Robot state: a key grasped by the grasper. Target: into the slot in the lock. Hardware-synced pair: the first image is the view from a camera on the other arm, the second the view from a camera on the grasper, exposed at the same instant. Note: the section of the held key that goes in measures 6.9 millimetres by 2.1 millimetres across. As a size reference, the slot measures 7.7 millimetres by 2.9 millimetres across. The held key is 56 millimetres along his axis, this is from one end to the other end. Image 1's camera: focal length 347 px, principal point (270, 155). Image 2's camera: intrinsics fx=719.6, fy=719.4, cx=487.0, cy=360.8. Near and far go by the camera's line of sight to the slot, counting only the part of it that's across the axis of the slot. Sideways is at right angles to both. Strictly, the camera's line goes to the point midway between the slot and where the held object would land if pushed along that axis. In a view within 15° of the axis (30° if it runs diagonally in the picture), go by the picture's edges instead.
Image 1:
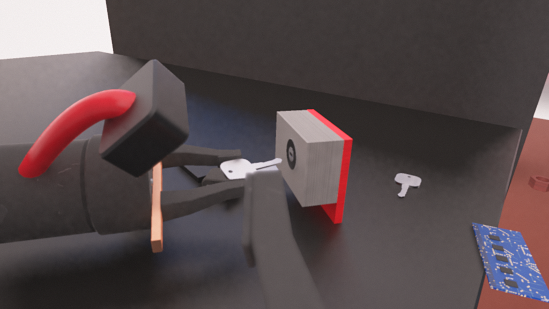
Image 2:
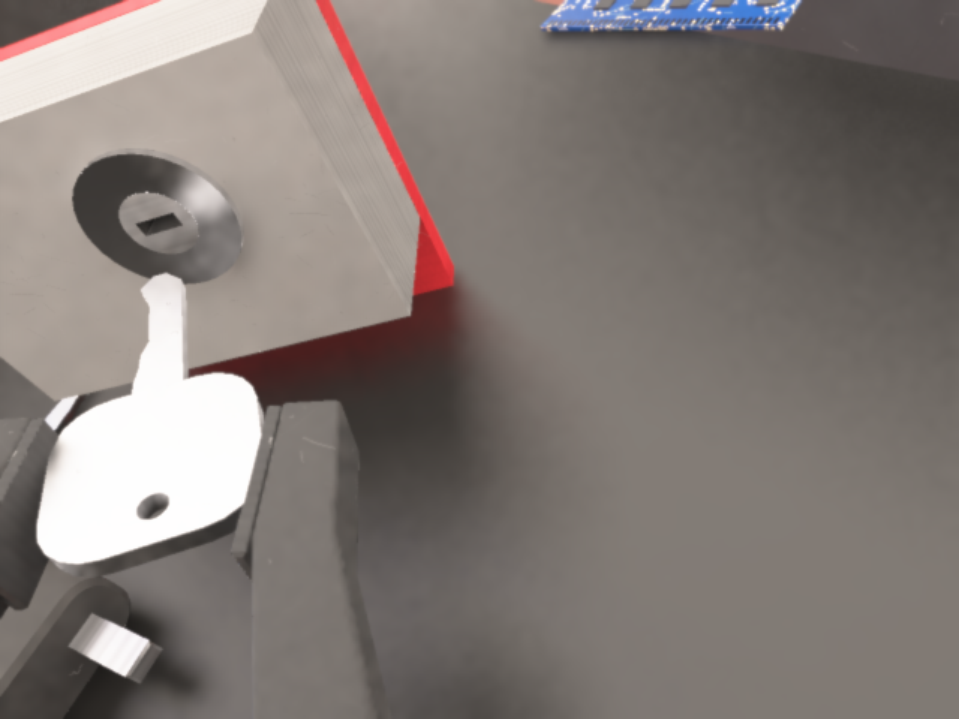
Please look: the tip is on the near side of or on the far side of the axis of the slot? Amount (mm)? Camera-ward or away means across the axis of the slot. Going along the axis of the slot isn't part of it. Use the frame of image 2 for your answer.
2.8 mm to the far side
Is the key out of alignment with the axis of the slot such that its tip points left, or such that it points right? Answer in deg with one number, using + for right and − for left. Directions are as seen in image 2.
-10.9
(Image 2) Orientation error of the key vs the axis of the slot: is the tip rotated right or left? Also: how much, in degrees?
10.9° left
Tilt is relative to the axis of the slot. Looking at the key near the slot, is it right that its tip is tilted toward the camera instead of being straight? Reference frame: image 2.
No
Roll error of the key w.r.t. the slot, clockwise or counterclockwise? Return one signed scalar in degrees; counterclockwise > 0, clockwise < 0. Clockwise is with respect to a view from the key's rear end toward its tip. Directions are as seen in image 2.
-13.2
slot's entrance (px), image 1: (291, 154)
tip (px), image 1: (281, 160)
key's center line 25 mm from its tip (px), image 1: (257, 166)
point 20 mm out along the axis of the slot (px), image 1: (269, 156)
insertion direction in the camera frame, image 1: [0.97, -0.08, 0.25]
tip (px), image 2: (162, 279)
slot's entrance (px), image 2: (159, 224)
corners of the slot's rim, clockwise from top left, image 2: (135, 223), (173, 212), (183, 225), (145, 236)
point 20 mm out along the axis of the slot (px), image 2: (119, 304)
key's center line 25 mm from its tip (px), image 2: (160, 375)
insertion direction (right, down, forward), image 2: [0.00, -0.74, 0.67]
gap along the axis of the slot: 9.0 mm
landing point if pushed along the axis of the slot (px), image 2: (177, 245)
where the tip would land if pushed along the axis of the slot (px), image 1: (290, 159)
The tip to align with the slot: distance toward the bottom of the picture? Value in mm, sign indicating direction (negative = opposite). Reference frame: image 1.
-4.5
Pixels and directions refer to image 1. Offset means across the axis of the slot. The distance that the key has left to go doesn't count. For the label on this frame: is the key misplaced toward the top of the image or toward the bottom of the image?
Bottom
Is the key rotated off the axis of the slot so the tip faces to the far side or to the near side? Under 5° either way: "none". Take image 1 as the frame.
far side
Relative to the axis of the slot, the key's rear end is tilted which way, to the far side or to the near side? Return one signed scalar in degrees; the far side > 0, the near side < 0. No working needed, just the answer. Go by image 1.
-17.6
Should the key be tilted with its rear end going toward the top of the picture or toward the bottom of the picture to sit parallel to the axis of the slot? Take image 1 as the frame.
up
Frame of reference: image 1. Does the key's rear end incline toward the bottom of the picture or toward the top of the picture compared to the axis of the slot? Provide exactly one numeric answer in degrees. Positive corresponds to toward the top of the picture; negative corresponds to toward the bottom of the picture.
-7.5
